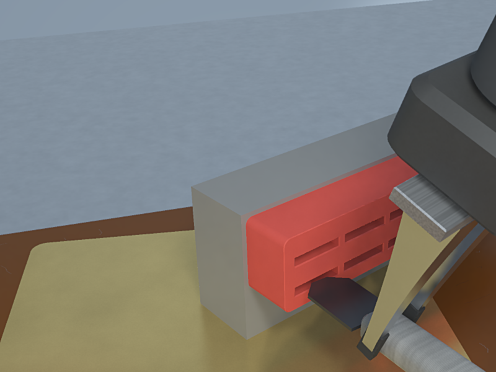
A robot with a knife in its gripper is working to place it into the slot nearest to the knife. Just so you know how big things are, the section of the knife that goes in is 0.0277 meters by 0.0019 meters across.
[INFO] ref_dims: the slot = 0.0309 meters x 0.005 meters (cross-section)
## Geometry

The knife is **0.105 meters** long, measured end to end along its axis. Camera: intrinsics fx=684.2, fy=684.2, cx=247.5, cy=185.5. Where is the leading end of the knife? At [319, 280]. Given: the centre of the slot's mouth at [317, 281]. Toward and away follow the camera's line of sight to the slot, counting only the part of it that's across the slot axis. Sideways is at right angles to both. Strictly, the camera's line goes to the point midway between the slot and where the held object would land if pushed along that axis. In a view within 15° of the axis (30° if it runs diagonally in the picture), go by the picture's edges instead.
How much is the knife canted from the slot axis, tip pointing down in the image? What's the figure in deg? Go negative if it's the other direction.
-3.4

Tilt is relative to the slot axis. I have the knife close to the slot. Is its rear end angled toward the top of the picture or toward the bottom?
Bottom

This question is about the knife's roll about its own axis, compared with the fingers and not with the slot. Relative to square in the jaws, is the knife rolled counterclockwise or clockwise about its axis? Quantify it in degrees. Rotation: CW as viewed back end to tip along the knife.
3.9° clockwise

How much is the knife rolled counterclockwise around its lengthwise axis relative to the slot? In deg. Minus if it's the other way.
-2.0

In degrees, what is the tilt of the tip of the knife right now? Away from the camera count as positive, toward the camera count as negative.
+2.8°

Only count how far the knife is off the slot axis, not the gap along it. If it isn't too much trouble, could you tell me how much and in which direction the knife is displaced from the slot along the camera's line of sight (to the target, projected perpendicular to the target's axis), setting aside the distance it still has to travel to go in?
2.7 mm toward the camera

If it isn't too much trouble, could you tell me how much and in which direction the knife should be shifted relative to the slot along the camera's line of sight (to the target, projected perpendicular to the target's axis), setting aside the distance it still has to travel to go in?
2.7 mm away from the camera
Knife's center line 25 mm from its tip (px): [351, 303]
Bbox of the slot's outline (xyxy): [295, 266, 338, 296]
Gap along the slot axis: 2.6 mm
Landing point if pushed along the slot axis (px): [315, 278]
